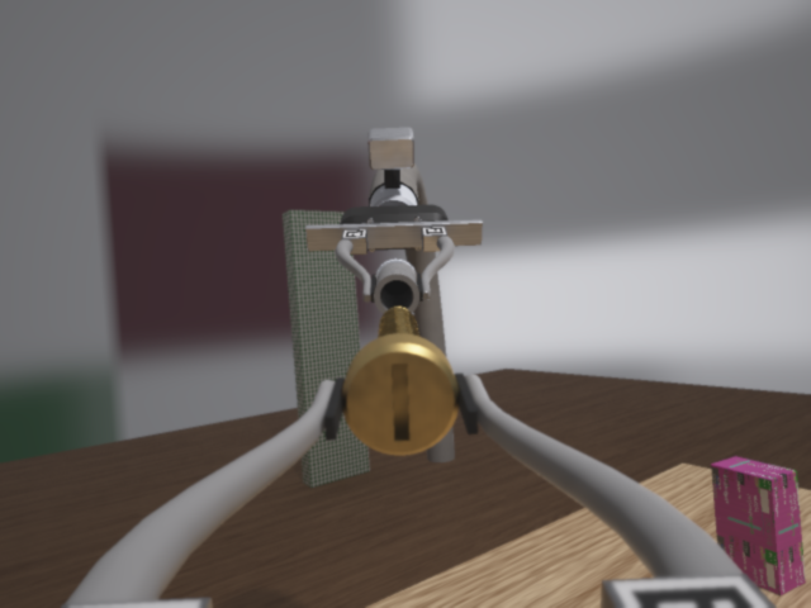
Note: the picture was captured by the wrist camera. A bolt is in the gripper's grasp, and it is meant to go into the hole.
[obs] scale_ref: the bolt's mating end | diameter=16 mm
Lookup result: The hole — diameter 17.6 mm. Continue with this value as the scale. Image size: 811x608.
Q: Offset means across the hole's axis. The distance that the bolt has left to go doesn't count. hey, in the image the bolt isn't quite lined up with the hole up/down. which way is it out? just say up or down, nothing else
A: down

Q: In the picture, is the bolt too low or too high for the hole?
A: It's too low in the picture.
